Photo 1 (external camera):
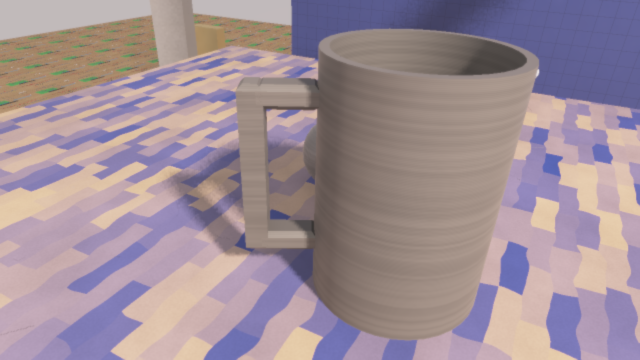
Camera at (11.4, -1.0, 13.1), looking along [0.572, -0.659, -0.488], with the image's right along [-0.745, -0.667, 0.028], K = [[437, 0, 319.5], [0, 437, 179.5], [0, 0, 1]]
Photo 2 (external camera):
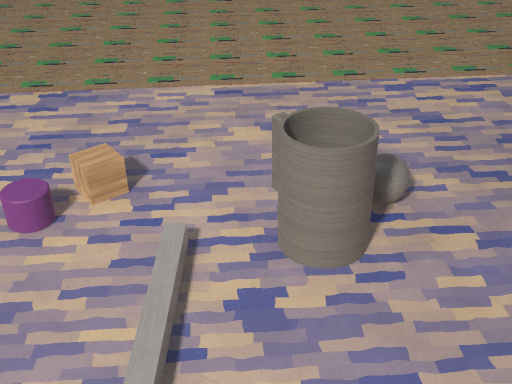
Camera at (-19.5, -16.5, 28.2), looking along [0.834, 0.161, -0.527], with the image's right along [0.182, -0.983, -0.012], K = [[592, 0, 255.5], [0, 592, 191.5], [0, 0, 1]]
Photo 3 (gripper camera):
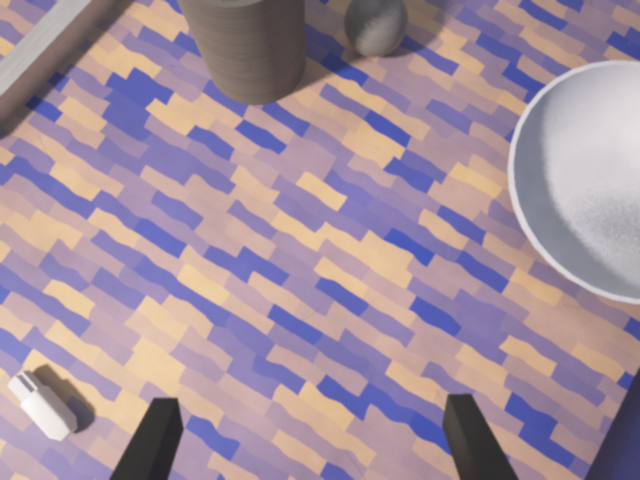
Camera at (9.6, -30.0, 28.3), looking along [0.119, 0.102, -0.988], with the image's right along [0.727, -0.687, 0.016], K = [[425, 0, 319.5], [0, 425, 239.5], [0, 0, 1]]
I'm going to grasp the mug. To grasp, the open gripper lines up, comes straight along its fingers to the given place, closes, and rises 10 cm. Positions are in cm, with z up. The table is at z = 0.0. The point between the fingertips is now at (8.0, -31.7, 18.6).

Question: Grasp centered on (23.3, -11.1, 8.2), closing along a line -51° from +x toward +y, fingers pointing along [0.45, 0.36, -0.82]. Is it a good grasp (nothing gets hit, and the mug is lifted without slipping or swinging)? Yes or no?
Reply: Yes
